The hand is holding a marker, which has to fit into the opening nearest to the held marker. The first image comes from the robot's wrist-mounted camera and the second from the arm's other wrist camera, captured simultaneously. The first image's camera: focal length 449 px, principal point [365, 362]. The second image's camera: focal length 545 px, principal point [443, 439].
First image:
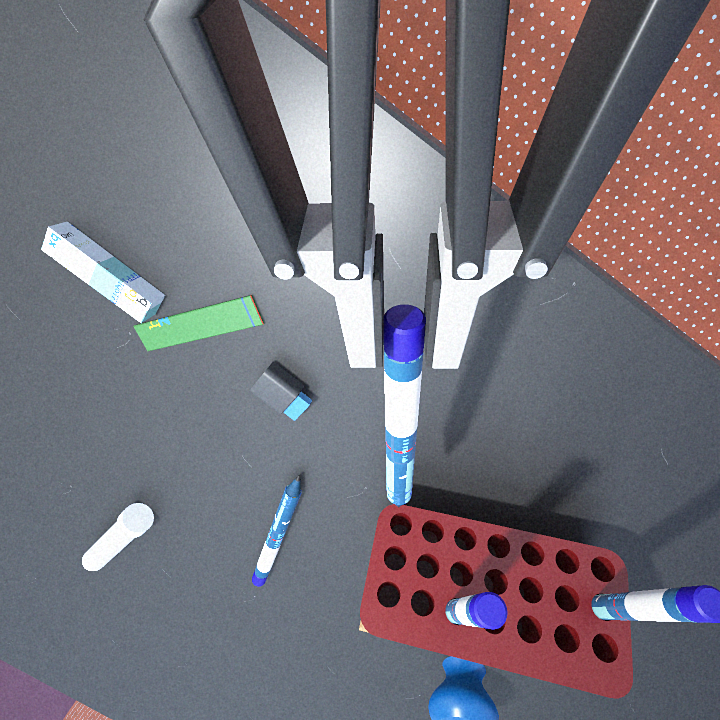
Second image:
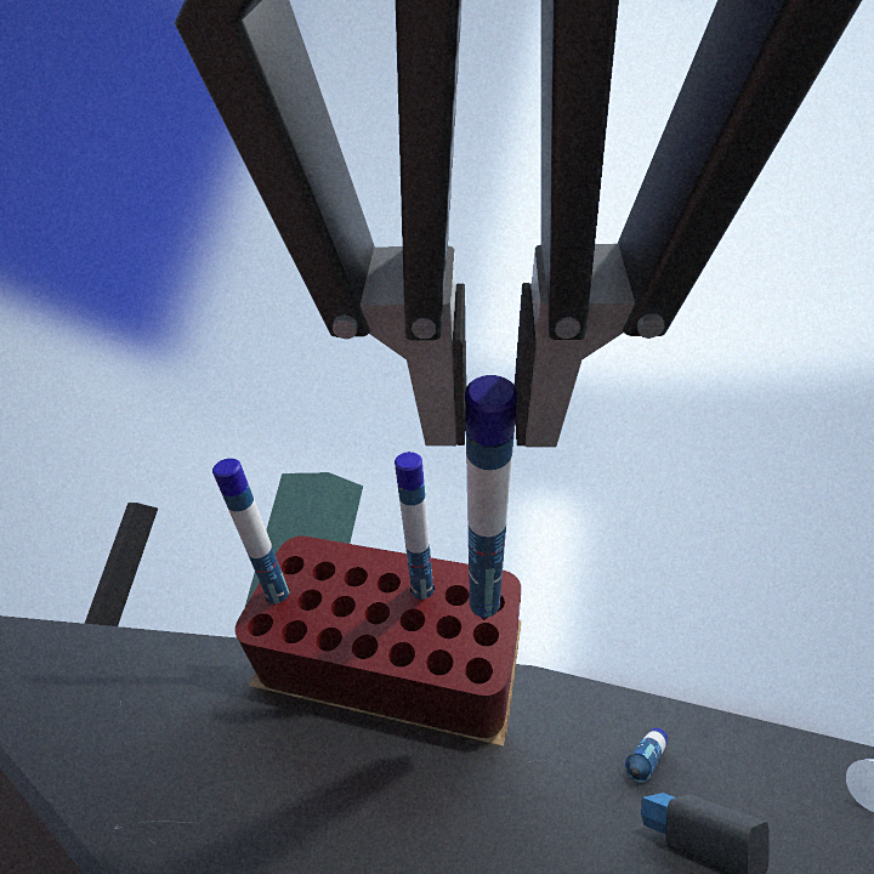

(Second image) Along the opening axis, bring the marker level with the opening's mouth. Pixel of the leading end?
[483, 672]

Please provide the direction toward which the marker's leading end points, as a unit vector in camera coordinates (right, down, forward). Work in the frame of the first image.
[0.04, 0.64, 0.77]

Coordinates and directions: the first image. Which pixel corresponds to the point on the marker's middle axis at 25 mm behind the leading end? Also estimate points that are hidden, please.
[399, 486]

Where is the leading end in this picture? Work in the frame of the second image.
[484, 618]

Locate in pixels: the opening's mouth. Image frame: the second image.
[478, 670]

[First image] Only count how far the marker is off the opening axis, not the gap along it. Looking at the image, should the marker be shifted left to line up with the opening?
No

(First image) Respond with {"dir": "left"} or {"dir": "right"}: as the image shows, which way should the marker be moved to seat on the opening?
{"dir": "right"}

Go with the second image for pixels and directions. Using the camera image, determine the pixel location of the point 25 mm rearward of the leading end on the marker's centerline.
[484, 595]

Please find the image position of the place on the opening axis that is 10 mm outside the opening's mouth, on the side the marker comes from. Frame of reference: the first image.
[401, 521]

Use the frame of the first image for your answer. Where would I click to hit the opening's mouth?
[401, 524]

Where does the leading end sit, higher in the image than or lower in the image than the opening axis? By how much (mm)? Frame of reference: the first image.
higher, 1 mm

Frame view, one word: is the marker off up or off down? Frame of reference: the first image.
up

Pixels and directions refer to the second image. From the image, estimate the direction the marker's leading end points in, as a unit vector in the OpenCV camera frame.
[0.04, 0.64, 0.77]

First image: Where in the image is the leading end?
[398, 506]

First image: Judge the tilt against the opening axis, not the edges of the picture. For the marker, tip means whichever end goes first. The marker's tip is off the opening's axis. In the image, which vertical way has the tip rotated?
Down

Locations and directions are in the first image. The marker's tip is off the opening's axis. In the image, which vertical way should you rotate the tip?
Up

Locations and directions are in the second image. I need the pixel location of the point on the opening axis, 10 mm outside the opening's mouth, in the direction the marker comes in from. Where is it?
[479, 660]

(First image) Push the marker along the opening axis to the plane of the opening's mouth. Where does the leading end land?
[397, 522]
